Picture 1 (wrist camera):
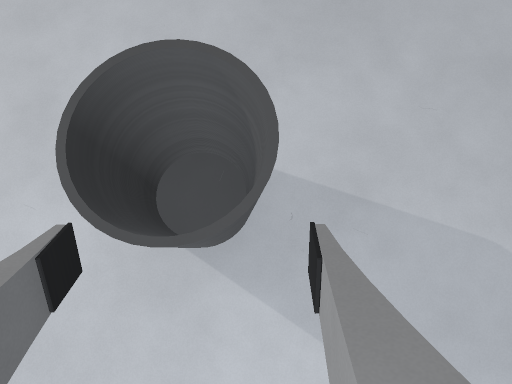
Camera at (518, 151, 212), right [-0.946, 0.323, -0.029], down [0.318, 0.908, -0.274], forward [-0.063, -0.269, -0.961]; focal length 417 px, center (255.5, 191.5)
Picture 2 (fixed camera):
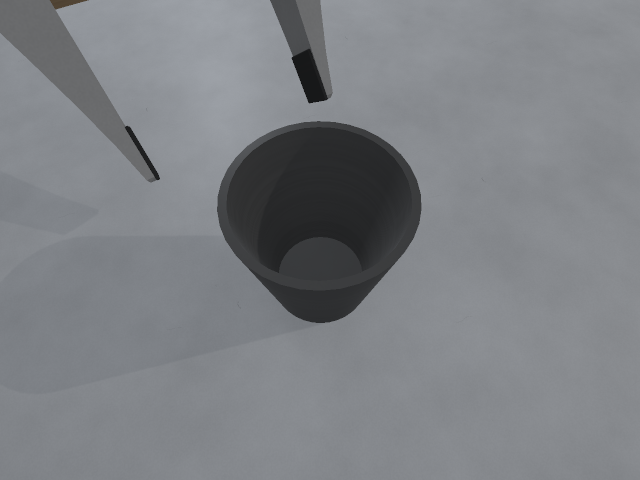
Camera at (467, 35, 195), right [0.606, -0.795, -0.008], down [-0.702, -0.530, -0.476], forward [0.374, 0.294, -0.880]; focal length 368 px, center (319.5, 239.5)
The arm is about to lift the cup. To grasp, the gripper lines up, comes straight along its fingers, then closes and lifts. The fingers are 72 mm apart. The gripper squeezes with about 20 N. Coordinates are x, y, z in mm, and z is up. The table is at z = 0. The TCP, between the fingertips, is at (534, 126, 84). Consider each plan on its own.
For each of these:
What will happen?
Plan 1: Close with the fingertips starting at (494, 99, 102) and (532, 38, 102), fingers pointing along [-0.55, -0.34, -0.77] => The fingers miss it, and close on air.
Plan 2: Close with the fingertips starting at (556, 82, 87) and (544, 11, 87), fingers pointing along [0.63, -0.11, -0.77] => The fingers miss it, and close on air.
